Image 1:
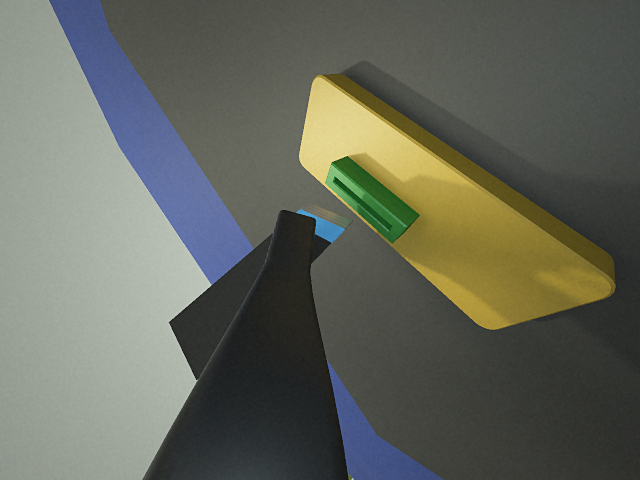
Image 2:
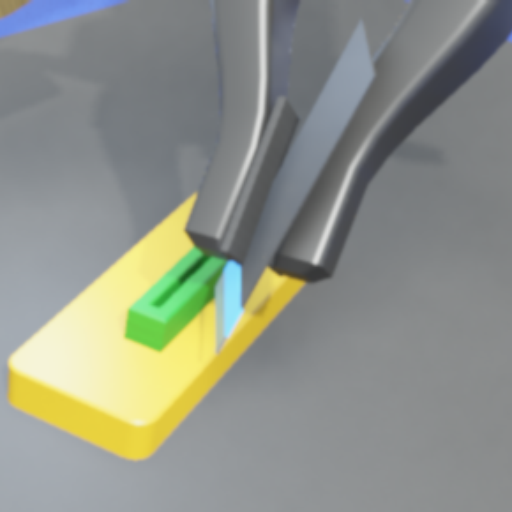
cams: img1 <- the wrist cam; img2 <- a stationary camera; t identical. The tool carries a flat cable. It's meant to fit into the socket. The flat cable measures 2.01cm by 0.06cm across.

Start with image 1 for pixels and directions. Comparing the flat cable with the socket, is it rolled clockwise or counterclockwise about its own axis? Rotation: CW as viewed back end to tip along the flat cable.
counterclockwise
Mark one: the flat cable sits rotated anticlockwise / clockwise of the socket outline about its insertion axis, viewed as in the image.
anticlockwise
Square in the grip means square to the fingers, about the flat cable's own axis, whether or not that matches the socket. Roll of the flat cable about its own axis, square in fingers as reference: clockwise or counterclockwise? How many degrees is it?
28° counterclockwise
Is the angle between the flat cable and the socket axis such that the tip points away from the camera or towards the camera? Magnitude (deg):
10° towards
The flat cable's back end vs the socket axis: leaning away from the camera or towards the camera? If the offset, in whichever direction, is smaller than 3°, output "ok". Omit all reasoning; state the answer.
away
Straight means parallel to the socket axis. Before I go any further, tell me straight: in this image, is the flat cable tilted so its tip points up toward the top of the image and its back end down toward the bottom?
Yes
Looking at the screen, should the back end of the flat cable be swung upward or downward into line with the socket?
upward
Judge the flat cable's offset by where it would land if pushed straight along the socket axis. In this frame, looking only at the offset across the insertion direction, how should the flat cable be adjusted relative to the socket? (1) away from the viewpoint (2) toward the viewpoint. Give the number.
2
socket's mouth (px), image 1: (360, 203)
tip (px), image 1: (328, 211)
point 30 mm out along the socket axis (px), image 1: (271, 258)
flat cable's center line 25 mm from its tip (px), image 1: (271, 264)
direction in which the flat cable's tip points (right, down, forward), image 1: [0.66, -0.65, 0.38]
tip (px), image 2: (216, 319)
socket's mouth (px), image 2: (182, 279)
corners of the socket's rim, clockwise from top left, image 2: (150, 304), (204, 252), (212, 255), (159, 307)
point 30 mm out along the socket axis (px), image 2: (206, 132)
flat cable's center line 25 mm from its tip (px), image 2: (280, 204)
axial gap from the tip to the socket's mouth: 0.4 mm
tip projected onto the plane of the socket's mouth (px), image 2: (216, 320)
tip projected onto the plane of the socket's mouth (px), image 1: (329, 210)
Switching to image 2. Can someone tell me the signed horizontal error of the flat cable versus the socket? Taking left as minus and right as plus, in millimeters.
+7.3 mm
